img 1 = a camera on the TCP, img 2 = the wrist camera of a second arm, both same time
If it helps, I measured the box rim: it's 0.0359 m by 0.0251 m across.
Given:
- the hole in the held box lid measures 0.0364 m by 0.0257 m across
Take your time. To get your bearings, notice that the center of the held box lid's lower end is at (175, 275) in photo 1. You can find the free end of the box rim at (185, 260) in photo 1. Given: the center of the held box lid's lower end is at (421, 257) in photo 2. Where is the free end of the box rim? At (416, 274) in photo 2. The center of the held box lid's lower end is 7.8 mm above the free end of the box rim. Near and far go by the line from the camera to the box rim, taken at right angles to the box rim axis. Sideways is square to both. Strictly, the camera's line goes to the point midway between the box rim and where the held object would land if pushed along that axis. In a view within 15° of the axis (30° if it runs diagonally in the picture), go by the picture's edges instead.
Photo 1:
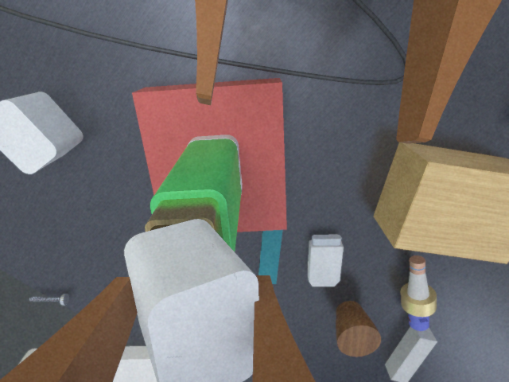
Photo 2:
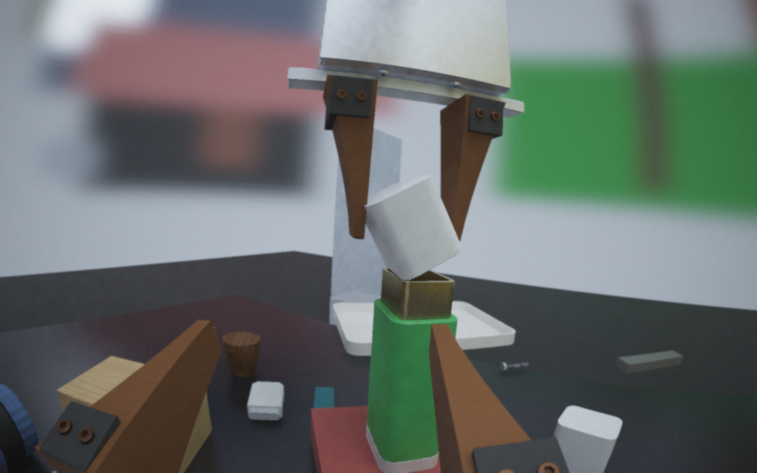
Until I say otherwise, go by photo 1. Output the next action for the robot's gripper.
Swing the held box lid's rear end 27 degrees left and 13 degrees to the far side, pivoting on its leading end. Roll it 3 degrees counterclockwise, as seen from its rear end. Move the held box lid 1.7 mm right and 1.7 mm to the near side. Then guide it straight on.
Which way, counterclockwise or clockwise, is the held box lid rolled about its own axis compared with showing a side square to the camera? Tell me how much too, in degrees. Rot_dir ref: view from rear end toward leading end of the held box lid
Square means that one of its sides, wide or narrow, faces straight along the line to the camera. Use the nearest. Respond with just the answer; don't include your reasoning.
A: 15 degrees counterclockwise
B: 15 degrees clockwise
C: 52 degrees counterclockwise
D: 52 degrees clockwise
B
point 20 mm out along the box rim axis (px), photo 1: (172, 297)
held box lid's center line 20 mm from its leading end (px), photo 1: (193, 310)
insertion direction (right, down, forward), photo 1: [0.01, -0.42, 0.91]
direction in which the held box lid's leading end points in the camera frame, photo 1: [-0.48, -0.33, 0.81]
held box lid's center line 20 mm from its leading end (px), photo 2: (404, 219)
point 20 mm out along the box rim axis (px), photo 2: (419, 231)
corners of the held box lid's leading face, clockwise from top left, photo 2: (383, 264), (433, 237), (466, 249), (406, 283)
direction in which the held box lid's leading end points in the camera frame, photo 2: [0.42, 0.88, 0.20]
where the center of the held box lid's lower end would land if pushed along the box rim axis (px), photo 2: (420, 273)
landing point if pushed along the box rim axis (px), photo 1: (179, 262)
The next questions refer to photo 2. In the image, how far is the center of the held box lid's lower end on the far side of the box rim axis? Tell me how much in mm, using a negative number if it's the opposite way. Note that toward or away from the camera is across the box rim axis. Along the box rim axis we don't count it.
1.6
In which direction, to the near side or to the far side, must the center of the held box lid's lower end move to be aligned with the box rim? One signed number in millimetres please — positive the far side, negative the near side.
-1.6
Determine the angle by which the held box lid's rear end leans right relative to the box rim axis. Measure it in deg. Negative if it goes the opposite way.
-27
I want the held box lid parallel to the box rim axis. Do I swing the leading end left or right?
left
